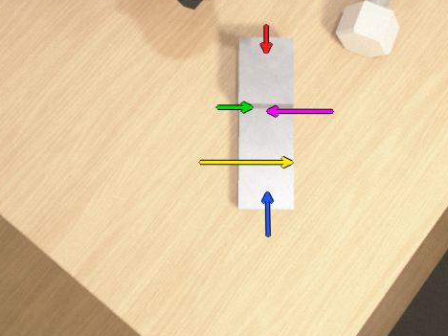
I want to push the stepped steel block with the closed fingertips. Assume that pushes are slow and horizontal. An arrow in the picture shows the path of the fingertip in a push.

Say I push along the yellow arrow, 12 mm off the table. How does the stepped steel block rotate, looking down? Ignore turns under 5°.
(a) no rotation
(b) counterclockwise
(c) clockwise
b

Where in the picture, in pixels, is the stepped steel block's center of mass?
(266, 109)
